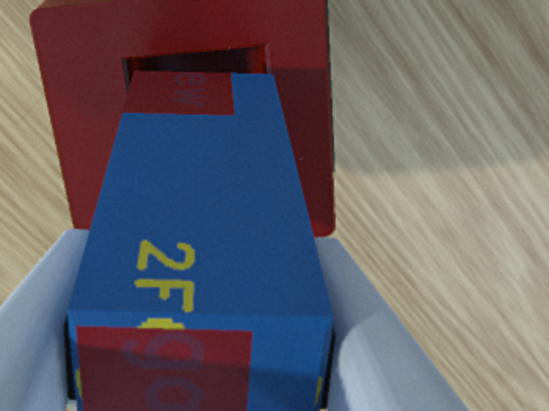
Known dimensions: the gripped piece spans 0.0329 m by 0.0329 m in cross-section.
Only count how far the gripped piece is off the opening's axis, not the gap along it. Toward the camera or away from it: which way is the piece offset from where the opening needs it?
Toward

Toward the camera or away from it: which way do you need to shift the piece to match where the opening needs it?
Away

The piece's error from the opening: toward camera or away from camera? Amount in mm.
Toward camera, 1.8 mm.

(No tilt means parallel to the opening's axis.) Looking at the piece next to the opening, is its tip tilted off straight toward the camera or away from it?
Its tip is tilted off toward the camera.

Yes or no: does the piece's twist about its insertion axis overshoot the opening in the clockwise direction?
Yes

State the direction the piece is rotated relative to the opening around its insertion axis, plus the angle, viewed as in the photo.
clockwise, 8°
